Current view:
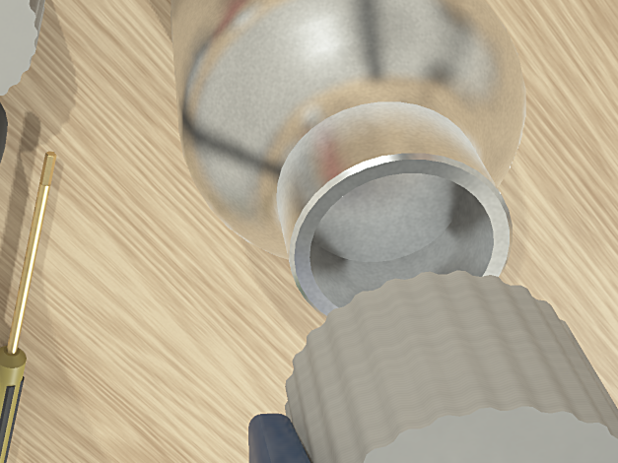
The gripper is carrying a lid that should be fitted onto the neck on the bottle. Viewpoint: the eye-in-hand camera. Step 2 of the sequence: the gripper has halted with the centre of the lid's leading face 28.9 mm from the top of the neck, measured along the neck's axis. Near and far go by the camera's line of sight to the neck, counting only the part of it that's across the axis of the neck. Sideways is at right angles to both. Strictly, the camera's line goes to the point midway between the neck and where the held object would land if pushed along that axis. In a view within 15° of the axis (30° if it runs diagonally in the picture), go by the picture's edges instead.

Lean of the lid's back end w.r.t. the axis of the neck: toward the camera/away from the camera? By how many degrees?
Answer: Toward, 1°
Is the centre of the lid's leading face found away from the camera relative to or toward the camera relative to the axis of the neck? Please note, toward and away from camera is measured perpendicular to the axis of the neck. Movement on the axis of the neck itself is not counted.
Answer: Away
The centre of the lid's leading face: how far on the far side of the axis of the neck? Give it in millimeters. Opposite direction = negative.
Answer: 3.4
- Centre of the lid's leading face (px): (431, 390)
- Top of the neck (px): (401, 251)
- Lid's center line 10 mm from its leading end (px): (450, 441)
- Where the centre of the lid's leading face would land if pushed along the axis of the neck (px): (388, 271)
